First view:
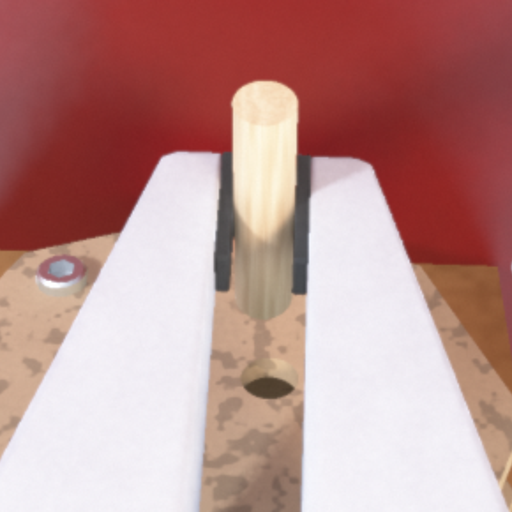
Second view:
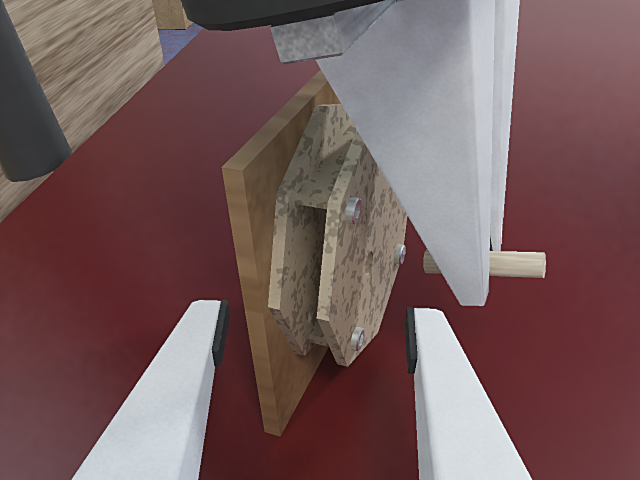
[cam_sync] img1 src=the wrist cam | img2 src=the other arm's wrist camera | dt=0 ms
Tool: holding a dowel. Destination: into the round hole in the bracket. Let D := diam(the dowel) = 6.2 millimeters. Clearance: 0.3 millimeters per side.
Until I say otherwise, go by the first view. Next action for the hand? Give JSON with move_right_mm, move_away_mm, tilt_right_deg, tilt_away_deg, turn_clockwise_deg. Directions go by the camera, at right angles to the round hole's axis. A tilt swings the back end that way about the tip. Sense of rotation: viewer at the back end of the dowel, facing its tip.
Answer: {"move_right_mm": 0.8, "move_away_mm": 3.7, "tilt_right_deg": 0, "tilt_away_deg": 11, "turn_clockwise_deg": 0}

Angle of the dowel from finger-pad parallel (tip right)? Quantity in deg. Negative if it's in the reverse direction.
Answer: 0
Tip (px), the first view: (263,296)
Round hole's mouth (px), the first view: (269,378)
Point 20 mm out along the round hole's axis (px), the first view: (272,243)
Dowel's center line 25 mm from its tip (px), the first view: (264,134)
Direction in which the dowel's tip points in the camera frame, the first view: [-0.01, 0.75, 0.66]
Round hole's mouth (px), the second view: (369,263)
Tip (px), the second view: (426,261)
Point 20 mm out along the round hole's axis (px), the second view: (441,277)
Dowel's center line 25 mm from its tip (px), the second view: (525,264)
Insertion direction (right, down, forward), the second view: [-0.93, -0.18, 0.33]
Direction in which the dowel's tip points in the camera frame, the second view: [-0.90, -0.02, 0.43]
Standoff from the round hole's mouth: 15.7 mm
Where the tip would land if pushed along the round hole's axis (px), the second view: (369,250)
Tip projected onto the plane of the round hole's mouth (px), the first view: (262,401)

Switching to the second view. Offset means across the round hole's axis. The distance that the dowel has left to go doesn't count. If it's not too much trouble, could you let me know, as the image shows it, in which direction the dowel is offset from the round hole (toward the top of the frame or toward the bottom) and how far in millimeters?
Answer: Toward the top of the frame, 3.4 mm

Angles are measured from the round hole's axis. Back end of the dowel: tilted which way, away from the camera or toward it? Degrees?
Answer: Toward the camera, 7°

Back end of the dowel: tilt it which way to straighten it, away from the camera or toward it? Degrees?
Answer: Away from the camera, 7°
